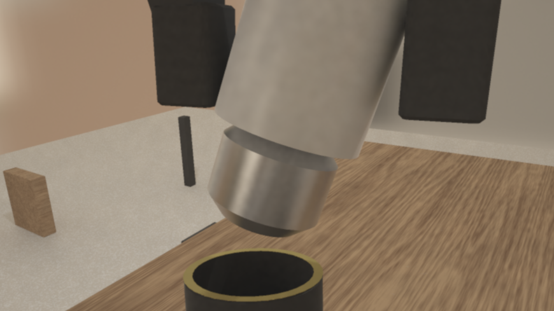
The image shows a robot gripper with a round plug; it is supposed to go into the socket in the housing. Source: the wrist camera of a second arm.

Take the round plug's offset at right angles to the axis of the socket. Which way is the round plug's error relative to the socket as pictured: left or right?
Right

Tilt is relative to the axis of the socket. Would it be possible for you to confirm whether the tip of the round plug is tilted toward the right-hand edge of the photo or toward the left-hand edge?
It is tilted toward the left-hand edge.

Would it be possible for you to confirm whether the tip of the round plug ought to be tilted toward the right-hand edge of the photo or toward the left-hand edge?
It ought to be tilted toward the right-hand edge.

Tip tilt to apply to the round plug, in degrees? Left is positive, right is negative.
-19°

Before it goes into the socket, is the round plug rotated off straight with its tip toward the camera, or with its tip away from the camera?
It's rotated with its tip away from the camera.

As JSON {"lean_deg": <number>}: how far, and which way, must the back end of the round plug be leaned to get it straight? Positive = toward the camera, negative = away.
{"lean_deg": -7}

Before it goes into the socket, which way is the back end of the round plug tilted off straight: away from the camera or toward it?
The back end is tilted 7° toward the camera.

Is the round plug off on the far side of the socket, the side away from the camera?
Yes
